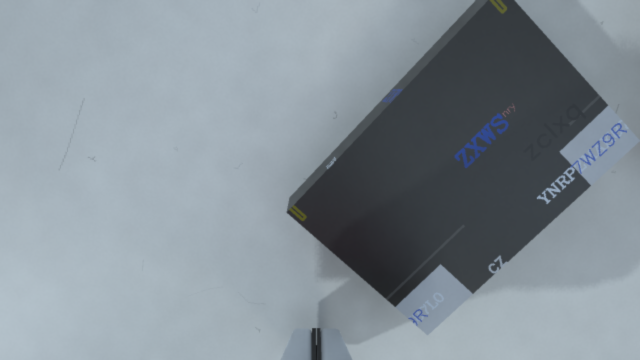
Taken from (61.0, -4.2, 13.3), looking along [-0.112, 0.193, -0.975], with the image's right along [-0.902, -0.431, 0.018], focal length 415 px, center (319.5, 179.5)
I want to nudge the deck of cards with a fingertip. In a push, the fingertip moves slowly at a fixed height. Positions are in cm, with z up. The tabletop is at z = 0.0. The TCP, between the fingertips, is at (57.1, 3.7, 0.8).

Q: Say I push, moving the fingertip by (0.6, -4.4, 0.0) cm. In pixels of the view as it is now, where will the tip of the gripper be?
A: (358, 231)

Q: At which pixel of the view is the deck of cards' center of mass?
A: (451, 171)

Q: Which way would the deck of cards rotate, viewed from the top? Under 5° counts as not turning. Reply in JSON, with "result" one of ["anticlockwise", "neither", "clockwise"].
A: {"result": "clockwise"}
